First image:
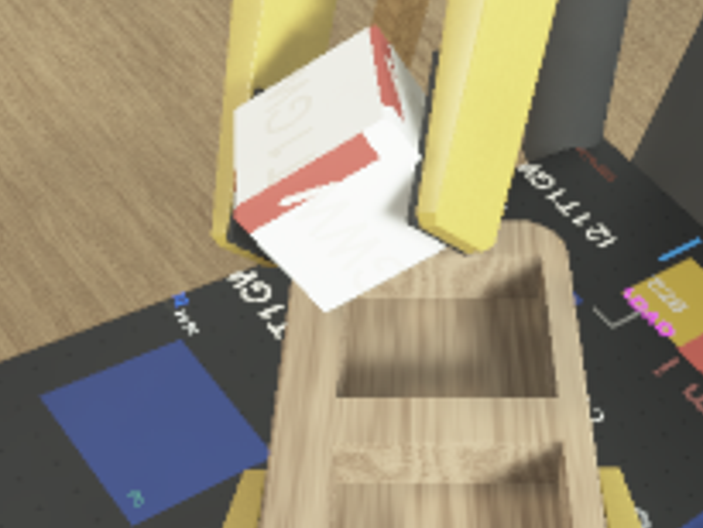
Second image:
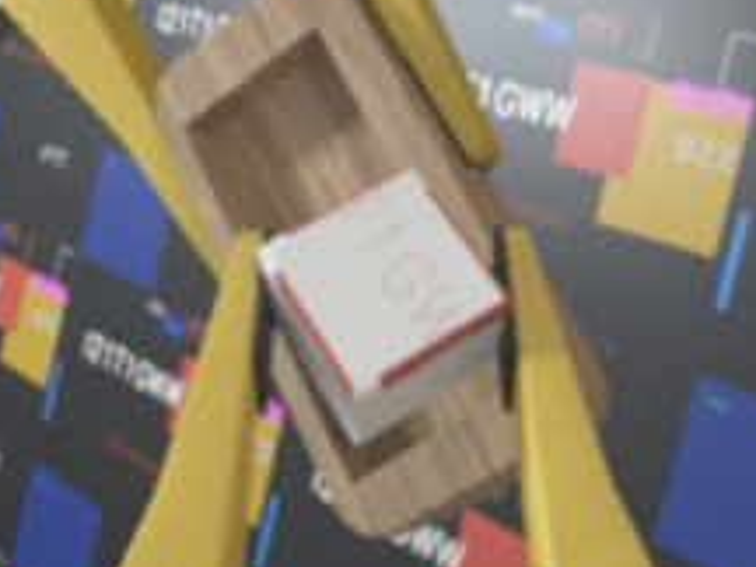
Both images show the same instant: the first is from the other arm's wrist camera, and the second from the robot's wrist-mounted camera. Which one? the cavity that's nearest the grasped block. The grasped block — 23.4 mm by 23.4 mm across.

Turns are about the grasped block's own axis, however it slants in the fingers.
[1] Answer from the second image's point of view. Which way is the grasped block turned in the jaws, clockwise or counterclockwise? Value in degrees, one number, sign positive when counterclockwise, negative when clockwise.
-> 32
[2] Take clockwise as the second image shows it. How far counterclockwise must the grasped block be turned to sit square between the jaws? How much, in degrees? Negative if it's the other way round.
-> -32
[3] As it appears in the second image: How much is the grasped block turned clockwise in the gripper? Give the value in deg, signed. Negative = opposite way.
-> -32
